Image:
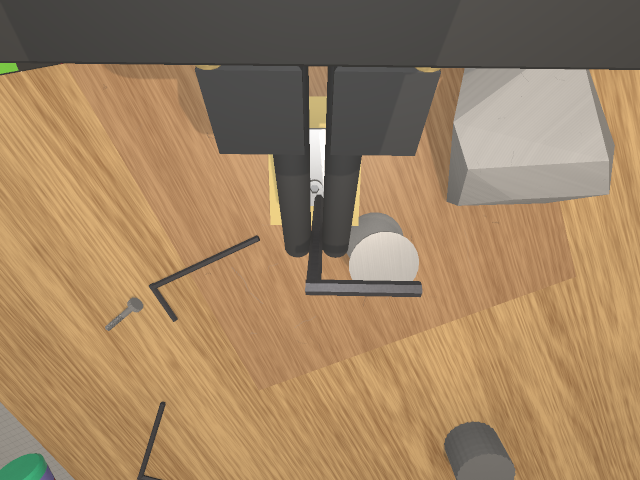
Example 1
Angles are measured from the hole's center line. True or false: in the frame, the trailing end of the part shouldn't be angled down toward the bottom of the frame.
True
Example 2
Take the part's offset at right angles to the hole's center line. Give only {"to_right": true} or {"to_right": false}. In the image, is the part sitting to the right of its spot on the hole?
{"to_right": true}
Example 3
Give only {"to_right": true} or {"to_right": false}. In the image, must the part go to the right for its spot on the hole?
{"to_right": false}
